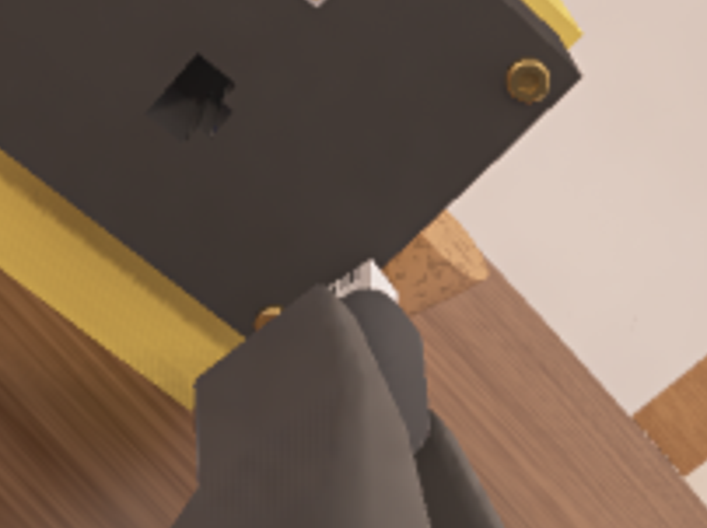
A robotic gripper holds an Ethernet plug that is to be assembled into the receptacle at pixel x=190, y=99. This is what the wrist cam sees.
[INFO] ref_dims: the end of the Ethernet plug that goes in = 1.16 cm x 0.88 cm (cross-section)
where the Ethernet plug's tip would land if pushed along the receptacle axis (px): [351, 288]
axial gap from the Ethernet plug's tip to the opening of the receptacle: 0.0023 m
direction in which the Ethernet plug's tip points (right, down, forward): [0.20, -0.41, 0.89]
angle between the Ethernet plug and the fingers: 12 deg
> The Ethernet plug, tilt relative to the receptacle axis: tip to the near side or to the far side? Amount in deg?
4 deg to the far side
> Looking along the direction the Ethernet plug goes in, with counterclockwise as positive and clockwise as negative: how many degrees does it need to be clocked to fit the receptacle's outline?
11°
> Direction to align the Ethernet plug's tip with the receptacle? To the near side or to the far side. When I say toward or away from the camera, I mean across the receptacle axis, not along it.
near side
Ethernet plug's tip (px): [351, 296]
